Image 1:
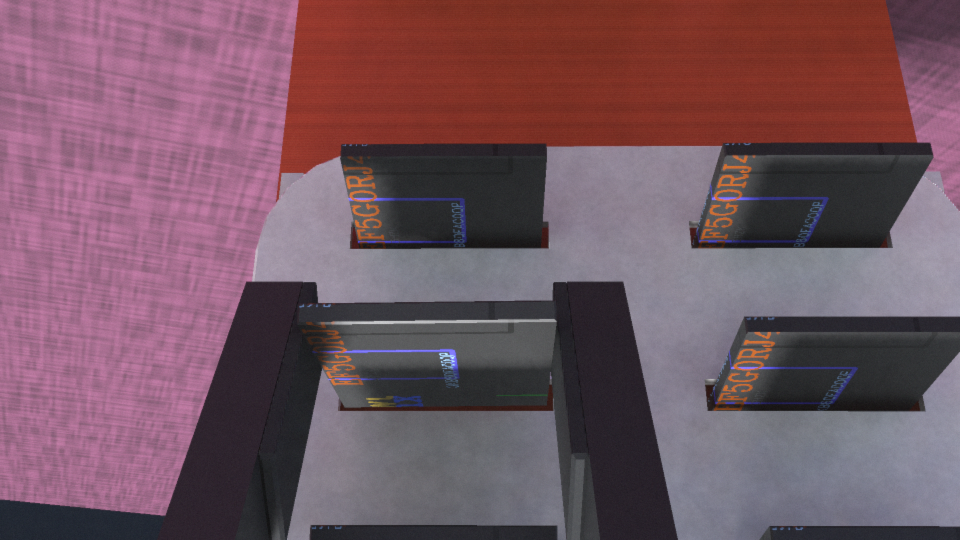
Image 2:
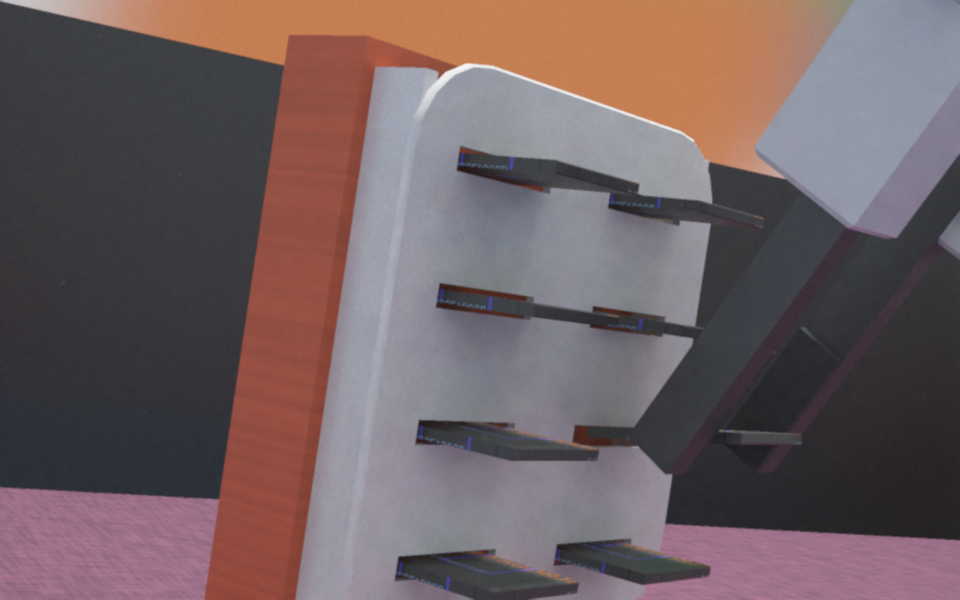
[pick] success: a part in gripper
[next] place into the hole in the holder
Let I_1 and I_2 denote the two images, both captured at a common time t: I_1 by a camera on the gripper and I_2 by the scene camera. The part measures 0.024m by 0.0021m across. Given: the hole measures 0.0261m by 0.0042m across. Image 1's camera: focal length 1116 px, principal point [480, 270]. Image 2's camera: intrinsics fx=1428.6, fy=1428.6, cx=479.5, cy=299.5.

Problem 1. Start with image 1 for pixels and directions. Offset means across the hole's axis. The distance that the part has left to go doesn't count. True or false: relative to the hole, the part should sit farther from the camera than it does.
True
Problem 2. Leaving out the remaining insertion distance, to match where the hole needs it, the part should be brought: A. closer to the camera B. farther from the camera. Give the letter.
B
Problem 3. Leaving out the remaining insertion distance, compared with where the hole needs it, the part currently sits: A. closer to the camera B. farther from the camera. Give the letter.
A
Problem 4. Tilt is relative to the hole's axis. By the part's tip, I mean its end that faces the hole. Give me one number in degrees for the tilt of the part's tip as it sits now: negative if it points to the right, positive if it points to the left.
-2°
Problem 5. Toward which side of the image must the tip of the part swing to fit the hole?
Left
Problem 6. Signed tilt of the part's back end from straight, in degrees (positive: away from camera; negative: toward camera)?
-8°
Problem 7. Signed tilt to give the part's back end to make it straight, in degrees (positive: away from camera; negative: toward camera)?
+8°
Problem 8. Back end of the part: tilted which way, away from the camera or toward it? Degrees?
Toward the camera, 8°
